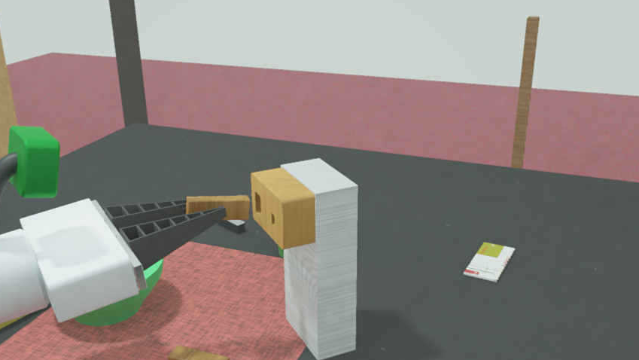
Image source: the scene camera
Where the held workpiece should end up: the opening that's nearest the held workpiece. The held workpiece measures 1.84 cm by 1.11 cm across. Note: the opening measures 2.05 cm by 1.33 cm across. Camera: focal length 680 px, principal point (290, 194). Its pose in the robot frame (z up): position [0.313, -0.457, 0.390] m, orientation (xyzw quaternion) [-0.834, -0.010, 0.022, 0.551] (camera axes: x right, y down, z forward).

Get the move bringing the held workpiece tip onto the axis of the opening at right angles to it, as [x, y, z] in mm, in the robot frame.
[-0.1, 0.3, 0.5]

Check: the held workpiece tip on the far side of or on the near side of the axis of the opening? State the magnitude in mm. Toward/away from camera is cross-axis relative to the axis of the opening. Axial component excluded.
Unclear from this view: somewhere between 4.0 mm to the near side and 8.0 mm to the far side. I'd look again from closer, or from another side.

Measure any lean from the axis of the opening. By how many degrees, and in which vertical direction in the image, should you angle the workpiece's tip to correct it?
9.5° up

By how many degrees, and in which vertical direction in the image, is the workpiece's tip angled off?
9.5° down

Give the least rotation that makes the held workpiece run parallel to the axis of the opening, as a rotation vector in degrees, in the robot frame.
[3, -7, 7]

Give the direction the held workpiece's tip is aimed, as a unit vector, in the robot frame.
[0.94, 0.33, -0.13]

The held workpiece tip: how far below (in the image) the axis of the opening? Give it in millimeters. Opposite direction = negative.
0.6

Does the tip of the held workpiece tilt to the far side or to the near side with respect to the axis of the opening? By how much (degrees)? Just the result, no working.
Near side, 2.9 degrees
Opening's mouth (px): (258, 204)
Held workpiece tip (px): (247, 207)
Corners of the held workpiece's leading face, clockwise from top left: (246, 194), (250, 199), (248, 220), (245, 214)
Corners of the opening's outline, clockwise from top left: (254, 190), (260, 196), (261, 218), (255, 212)
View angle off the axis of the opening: 72.0 degrees
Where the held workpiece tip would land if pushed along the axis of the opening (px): (258, 205)
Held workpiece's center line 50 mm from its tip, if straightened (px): (190, 218)
